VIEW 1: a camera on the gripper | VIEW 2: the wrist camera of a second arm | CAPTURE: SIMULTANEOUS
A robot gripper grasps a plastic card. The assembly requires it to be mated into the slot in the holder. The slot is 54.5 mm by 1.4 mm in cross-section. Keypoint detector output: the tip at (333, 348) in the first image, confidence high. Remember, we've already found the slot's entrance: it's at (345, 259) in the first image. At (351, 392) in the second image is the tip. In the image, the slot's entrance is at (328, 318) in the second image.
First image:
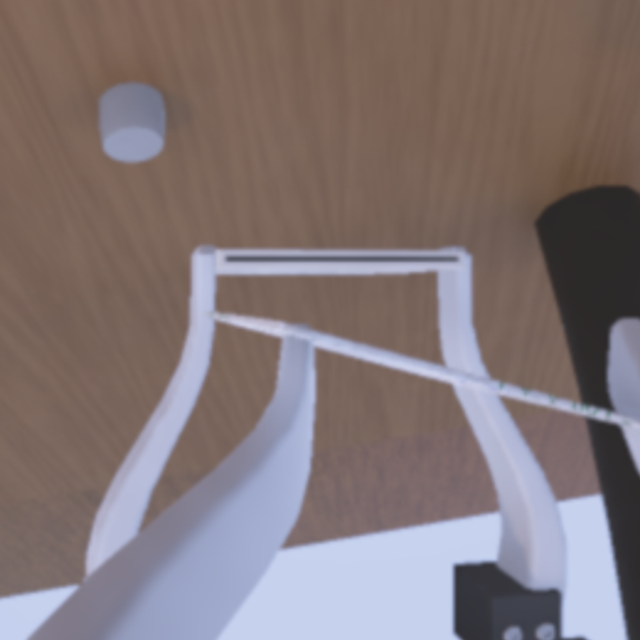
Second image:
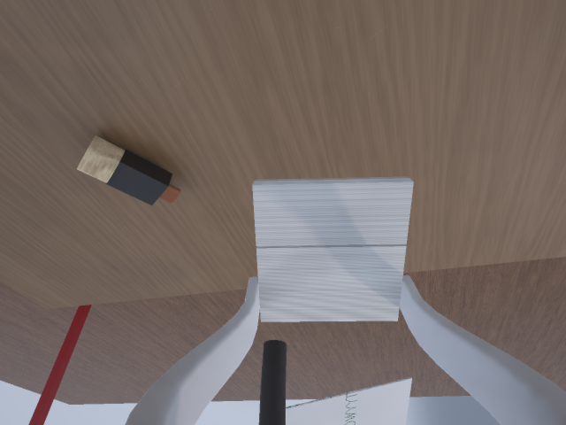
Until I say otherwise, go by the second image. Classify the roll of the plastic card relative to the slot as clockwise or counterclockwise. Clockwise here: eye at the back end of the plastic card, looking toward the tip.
clockwise

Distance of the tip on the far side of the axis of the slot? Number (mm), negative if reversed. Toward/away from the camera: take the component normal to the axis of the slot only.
-17.2

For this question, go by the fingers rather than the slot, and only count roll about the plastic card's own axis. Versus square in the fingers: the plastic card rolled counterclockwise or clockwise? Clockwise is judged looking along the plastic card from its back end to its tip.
clockwise

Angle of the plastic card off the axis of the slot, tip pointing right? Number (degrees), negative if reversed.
0.0

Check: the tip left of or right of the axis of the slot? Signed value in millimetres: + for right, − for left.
10.5

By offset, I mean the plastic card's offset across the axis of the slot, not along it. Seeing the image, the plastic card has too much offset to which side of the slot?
The right

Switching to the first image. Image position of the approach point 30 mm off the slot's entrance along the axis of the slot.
(381, 254)

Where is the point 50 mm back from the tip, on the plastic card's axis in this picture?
(404, 364)

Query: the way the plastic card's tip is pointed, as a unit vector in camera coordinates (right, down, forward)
[-0.24, 0.16, 0.96]

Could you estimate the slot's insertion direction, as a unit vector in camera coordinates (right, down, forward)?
[-0.24, 0.16, 0.96]

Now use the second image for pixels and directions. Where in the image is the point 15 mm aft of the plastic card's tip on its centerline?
(349, 418)

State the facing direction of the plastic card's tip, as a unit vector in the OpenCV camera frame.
[-0.03, -0.92, -0.39]

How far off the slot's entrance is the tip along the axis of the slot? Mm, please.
21.2 mm

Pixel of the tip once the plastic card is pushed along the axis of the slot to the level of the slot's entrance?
(353, 350)

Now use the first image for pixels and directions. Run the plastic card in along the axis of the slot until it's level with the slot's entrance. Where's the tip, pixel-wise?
(311, 343)
